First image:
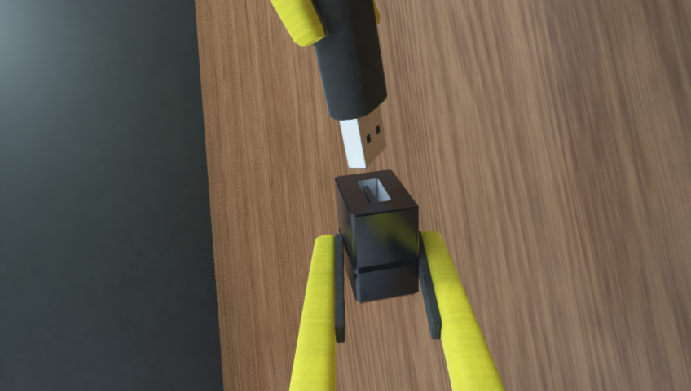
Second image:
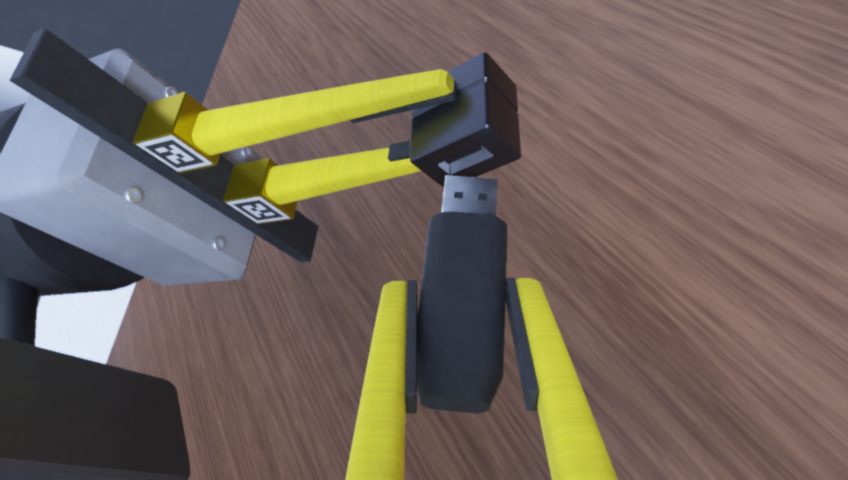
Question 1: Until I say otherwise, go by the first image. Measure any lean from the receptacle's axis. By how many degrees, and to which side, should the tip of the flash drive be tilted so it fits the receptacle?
7.0° to the left
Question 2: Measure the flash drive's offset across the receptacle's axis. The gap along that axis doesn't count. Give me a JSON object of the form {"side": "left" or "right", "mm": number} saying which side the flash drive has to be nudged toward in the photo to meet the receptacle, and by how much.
{"side": "right", "mm": 0.8}
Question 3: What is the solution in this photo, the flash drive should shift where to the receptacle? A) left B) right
B
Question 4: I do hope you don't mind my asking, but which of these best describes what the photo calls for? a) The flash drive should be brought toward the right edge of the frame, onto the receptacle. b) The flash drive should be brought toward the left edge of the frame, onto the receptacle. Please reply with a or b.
a
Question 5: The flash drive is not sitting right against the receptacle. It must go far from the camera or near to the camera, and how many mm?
Near to the camera, by 1.8 mm.
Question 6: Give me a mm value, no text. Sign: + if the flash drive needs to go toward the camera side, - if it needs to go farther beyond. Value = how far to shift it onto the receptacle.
1.8
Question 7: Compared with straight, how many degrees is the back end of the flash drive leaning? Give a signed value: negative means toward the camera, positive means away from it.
-1.7°
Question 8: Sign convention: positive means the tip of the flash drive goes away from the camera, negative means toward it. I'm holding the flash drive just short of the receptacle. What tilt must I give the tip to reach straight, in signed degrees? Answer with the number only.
-1.7
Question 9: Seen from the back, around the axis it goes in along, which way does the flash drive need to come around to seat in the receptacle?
Counterclockwise
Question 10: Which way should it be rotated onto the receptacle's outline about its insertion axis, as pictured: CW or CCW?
CCW
